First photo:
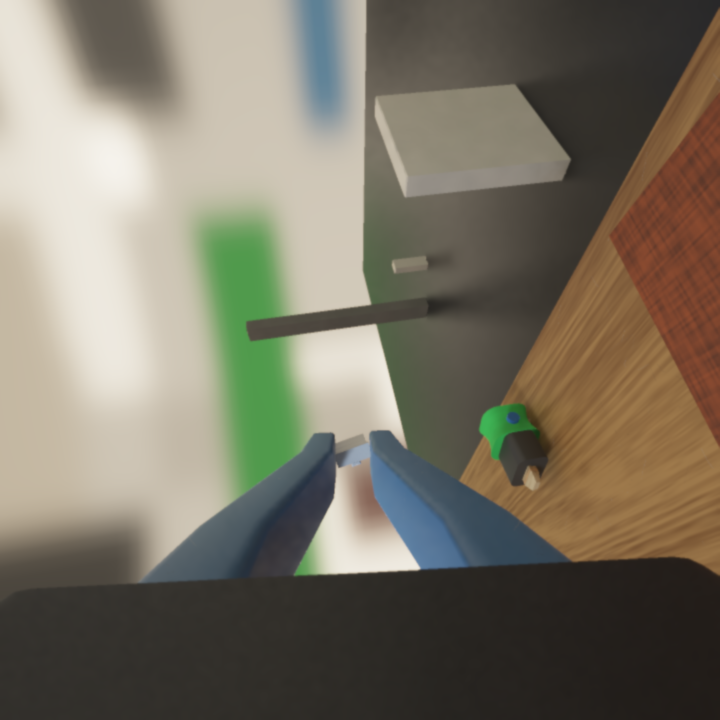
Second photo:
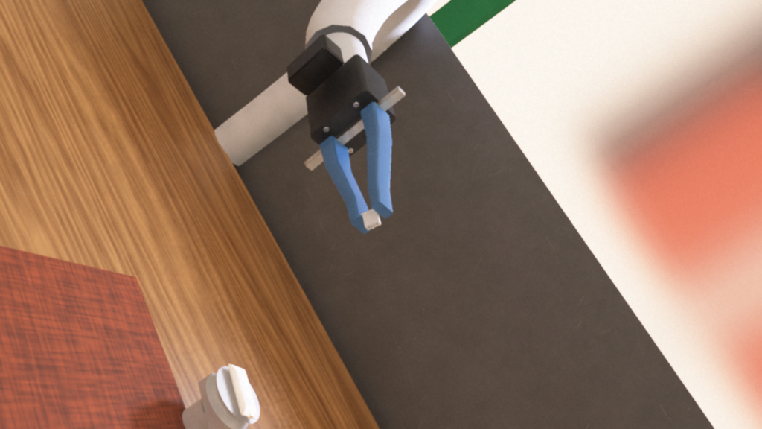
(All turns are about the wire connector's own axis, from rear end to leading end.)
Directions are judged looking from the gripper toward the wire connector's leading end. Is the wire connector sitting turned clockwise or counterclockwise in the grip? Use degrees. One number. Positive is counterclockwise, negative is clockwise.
17

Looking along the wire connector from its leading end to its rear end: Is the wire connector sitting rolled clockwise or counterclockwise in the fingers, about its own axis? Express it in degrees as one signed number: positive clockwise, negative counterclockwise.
17

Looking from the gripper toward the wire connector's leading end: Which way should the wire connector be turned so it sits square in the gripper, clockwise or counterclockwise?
clockwise
